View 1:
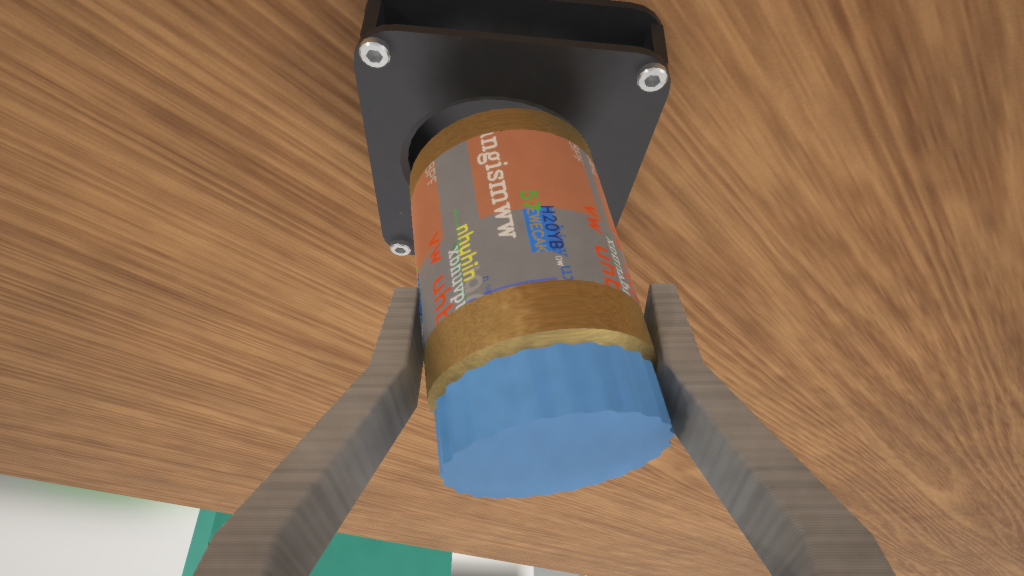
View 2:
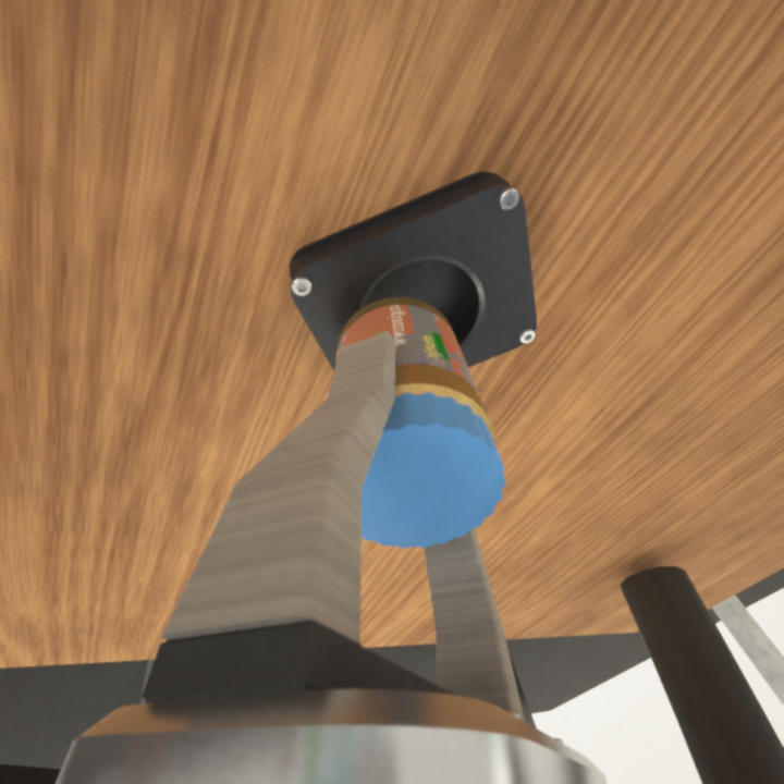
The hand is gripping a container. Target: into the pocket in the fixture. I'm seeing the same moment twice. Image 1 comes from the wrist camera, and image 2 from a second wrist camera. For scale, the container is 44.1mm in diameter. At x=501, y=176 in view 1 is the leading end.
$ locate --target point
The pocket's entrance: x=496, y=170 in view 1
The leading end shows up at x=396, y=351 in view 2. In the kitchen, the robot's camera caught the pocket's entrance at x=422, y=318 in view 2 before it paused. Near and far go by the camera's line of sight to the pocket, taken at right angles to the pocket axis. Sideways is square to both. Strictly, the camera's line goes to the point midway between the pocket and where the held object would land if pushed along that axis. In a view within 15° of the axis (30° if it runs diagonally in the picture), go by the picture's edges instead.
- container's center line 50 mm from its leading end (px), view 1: x=537, y=357
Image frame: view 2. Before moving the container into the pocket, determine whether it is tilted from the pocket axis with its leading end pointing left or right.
right
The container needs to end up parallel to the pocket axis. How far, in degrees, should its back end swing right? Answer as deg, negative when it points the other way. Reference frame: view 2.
5
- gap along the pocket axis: 14.1 mm
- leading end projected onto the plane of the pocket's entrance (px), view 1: x=503, y=133
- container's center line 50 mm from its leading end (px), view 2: x=409, y=436
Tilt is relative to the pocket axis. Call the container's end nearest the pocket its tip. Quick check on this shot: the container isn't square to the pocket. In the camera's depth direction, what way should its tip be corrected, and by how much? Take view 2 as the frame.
Toward the camera, 10°
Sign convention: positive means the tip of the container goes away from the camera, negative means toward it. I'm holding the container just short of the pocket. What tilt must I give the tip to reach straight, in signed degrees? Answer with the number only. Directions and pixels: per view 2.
-10
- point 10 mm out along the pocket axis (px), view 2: x=429, y=332
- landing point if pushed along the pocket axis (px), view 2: x=388, y=330
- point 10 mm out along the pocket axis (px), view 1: x=494, y=199
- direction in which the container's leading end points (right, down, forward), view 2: [-0.07, -0.56, 0.83]
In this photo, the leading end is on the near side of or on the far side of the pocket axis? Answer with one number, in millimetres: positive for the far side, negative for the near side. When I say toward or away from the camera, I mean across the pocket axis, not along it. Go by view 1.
-14.1
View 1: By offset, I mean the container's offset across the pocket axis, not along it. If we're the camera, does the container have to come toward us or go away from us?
away from us
